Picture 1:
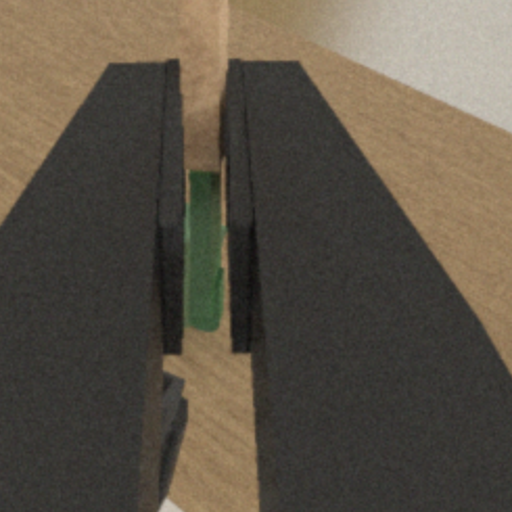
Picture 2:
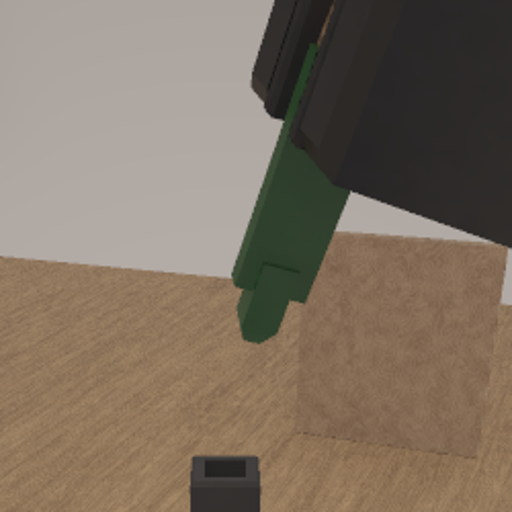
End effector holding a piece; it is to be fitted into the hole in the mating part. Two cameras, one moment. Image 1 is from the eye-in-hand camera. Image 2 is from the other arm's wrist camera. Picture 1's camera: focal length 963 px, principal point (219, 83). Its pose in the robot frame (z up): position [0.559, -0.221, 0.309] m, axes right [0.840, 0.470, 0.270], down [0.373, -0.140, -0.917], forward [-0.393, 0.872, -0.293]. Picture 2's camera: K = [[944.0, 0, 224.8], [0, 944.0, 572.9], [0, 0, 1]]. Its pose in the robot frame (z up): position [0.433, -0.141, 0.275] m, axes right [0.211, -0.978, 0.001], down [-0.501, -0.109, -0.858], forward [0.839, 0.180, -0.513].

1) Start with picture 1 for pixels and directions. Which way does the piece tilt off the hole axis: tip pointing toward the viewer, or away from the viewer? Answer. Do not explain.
away
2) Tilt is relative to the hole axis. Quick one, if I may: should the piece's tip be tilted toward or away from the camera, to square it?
Toward
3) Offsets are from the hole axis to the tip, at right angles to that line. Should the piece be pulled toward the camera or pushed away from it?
pushed
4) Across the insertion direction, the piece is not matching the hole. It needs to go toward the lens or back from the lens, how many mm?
Back from the lens, 3.2 mm.
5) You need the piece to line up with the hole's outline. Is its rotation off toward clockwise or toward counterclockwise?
It's off toward counterclockwise.
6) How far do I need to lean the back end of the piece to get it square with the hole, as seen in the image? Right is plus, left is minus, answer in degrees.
13°
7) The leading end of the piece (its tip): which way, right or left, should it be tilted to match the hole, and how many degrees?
Left, 13°
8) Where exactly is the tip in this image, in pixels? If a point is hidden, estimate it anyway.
(207, 326)
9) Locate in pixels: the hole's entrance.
(153, 380)
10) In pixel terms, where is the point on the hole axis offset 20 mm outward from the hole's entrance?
(193, 244)
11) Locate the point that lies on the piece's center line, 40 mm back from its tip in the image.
(204, 37)
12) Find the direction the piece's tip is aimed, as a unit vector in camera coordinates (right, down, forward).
[0.00, 0.85, 0.52]
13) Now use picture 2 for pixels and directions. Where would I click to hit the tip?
(250, 337)
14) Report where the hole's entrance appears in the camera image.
(225, 468)
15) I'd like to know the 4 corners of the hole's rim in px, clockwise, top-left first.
(205, 459), (245, 459), (246, 477), (204, 477)
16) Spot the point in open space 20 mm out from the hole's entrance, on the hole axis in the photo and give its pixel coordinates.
(225, 262)
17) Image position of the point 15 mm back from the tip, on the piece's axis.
(305, 188)
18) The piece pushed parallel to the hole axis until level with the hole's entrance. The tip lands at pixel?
(248, 448)
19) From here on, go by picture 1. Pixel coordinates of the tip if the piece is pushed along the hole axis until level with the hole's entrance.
(182, 406)
